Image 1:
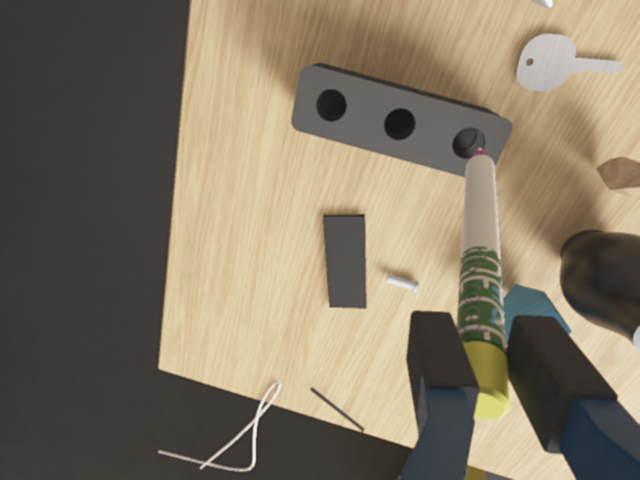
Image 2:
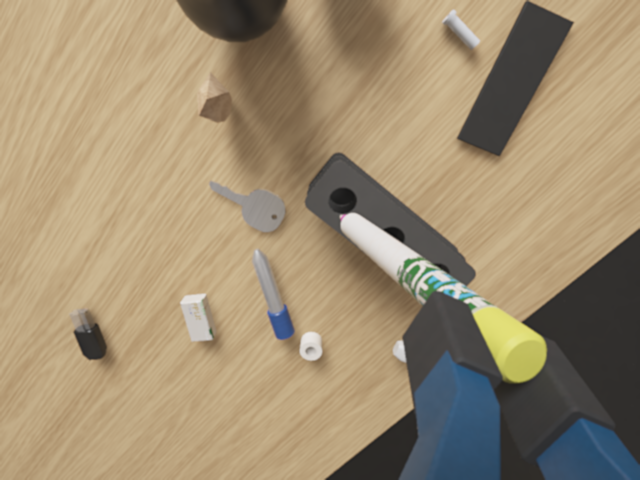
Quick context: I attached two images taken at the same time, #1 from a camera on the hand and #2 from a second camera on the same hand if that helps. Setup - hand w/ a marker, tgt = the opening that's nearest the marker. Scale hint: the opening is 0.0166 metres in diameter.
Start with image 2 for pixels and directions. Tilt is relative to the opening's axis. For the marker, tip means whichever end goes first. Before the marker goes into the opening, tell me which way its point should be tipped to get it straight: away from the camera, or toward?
Toward
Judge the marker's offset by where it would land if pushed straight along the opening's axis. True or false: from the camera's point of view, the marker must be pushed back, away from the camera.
False
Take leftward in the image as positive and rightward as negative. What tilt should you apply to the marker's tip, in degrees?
-15°
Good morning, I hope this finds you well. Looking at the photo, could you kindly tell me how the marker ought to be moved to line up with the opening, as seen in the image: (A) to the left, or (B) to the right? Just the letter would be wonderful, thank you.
B
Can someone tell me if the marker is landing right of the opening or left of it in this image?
It's landing left of it.
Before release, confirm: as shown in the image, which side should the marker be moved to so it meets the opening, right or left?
Right
